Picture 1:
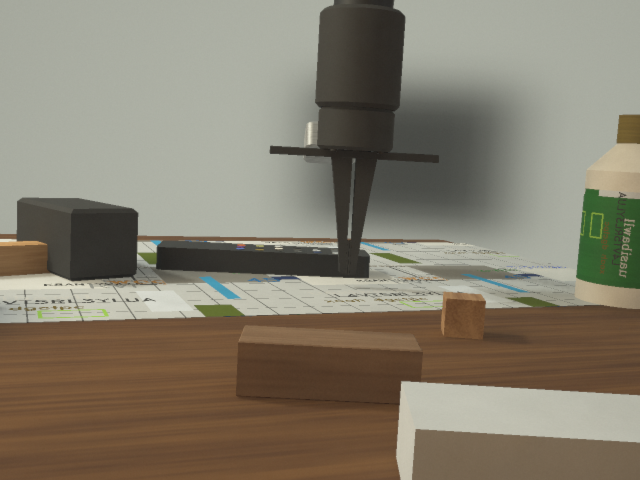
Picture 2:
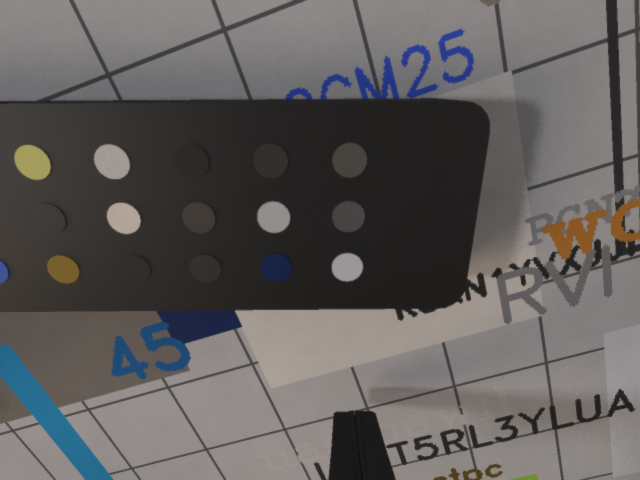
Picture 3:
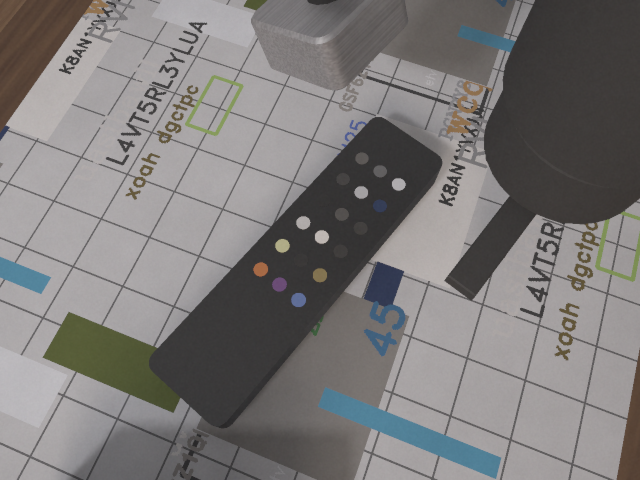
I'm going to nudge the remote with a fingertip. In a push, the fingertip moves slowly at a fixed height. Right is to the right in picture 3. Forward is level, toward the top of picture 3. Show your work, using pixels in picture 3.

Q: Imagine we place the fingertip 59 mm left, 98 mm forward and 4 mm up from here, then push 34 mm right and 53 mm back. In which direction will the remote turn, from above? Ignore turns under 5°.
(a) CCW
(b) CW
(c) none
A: Center of mass: (306, 260)
Path: (365, 83) to (432, 166)
Looking along the push, its line passes 84 mm left of the center of mass.
Pushing on the left turns it clockwise.
Answer: b
